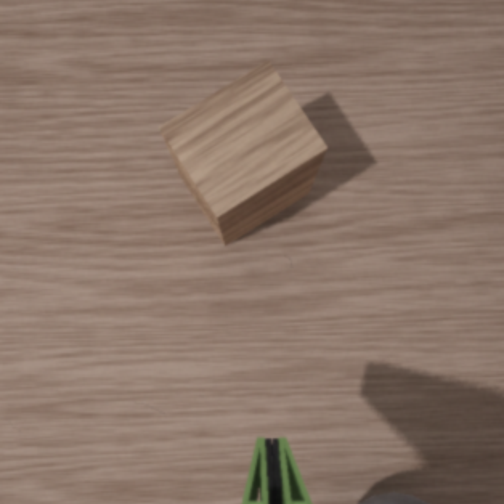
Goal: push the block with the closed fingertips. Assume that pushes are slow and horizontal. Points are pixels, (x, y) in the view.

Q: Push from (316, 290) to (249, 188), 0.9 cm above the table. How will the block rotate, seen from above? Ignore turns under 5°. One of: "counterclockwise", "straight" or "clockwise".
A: straight
